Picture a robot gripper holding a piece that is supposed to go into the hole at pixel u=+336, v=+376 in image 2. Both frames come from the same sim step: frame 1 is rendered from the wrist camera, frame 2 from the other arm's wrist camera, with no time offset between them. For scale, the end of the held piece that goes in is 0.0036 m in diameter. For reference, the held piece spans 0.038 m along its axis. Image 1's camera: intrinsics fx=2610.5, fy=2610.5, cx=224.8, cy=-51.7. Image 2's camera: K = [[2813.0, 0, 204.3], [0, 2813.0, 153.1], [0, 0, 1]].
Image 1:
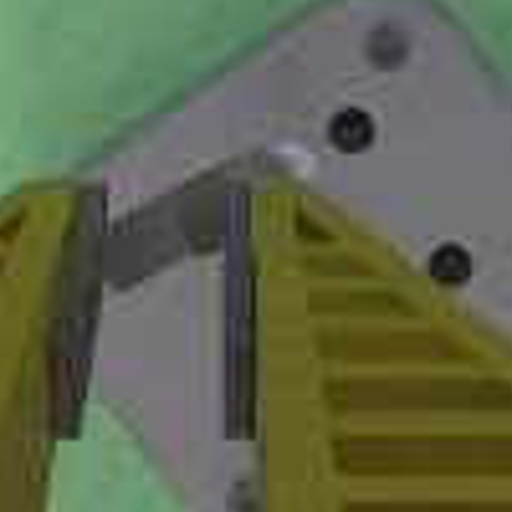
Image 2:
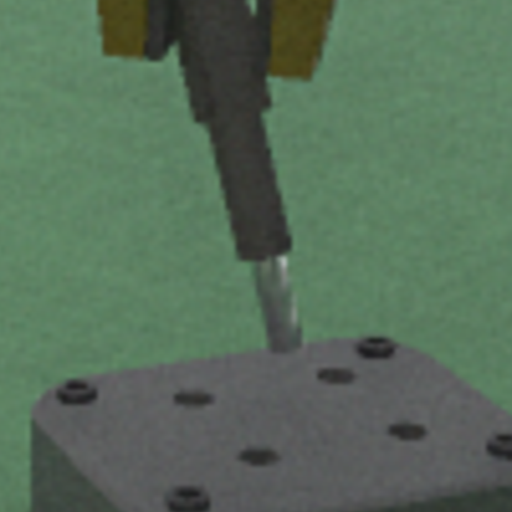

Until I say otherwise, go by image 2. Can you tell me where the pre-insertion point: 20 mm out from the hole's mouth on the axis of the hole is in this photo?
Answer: (345, 188)

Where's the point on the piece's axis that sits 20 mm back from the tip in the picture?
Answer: (243, 157)

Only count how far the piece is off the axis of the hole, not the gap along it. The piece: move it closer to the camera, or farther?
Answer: Farther

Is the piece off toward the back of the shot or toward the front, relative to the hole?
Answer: Toward the front

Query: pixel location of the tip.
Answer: (287, 348)

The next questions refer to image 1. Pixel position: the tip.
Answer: (294, 163)

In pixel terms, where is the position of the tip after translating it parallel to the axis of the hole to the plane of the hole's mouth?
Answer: (295, 154)

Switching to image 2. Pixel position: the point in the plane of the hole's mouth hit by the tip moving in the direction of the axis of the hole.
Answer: (286, 379)

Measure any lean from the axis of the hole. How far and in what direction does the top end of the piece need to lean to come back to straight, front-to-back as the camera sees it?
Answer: 7.0° toward the camera

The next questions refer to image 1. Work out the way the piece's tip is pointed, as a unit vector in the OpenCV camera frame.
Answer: [0.32, -0.07, 0.95]

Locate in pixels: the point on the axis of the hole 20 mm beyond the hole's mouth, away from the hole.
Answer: (352, 190)

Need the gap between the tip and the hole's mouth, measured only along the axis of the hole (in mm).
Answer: 3.4

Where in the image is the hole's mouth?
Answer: (351, 131)

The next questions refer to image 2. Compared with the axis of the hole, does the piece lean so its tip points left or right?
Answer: Right

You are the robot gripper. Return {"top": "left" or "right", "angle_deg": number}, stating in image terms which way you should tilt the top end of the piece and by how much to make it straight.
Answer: {"top": "right", "angle_deg": 15.0}

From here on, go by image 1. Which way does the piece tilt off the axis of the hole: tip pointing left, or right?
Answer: Right

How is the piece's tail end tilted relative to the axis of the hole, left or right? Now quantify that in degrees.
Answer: 15.8 degrees left
